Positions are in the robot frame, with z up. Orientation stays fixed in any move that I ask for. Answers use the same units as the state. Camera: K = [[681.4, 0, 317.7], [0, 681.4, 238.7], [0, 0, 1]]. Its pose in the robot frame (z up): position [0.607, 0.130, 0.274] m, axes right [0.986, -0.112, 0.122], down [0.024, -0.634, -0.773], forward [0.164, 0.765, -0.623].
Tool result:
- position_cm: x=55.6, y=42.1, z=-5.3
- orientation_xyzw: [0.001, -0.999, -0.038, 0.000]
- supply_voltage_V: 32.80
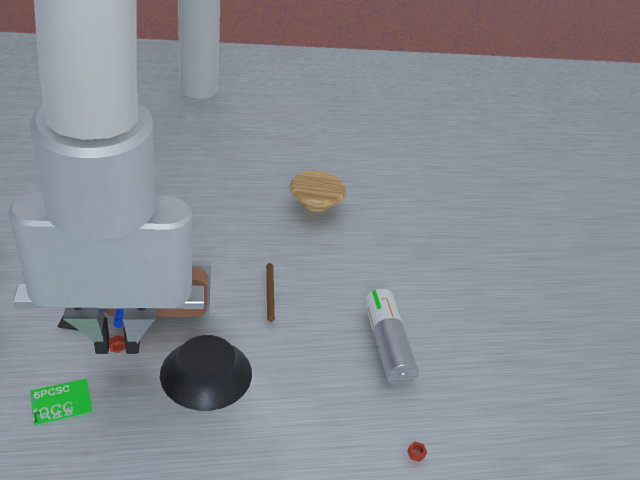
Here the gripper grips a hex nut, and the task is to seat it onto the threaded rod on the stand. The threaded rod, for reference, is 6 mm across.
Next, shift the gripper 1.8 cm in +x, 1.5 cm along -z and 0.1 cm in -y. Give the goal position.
x=57.4, y=42.0, z=-6.8
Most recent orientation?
[0.001, -0.999, -0.038, 0.000]
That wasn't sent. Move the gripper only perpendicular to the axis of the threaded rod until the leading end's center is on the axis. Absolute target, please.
x=55.6, y=42.1, z=-5.1
